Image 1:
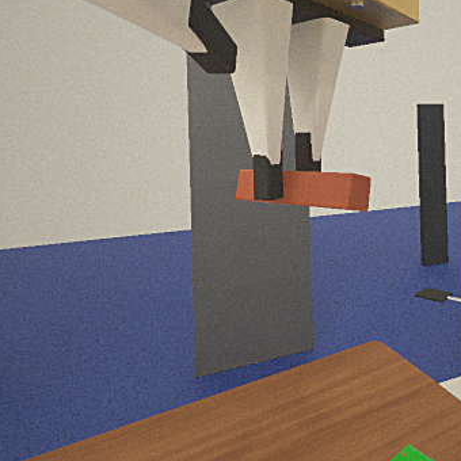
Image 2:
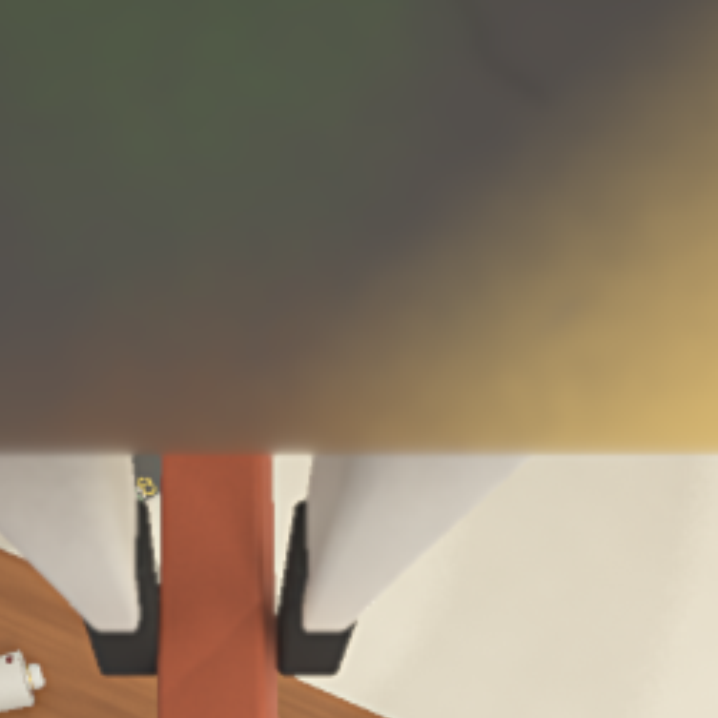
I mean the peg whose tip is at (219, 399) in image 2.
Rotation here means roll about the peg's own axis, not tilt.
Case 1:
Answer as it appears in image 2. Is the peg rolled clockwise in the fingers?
No
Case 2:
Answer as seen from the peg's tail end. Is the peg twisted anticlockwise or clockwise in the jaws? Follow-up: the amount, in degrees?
Anticlockwise, 12°
